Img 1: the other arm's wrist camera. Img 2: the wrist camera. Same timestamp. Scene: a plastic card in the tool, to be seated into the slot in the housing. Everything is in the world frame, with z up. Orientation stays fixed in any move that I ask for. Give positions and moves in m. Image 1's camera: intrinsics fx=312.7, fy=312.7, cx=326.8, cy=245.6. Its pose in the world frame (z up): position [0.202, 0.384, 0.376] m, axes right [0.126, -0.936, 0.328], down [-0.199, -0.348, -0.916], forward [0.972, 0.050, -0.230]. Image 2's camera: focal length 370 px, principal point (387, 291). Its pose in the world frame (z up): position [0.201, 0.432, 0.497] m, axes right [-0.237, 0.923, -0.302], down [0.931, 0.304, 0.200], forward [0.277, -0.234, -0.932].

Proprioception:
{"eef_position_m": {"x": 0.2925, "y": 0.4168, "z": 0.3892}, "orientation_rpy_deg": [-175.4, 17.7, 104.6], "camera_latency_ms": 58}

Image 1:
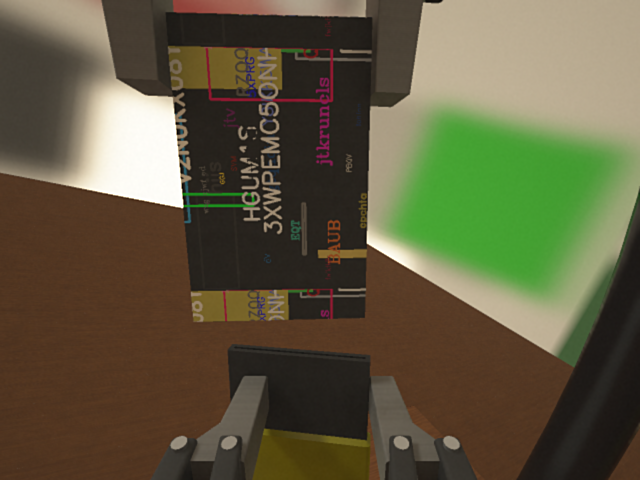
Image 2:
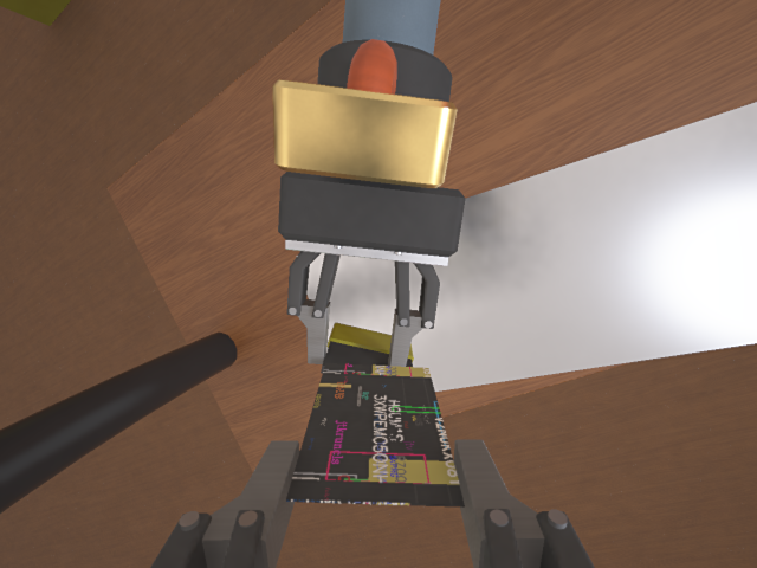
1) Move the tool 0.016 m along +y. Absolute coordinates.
{"x": 0.2925, "y": 0.4328, "z": 0.3892}
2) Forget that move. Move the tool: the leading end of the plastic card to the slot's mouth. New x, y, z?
{"x": 0.3156, "y": 0.4085, "z": 0.3657}
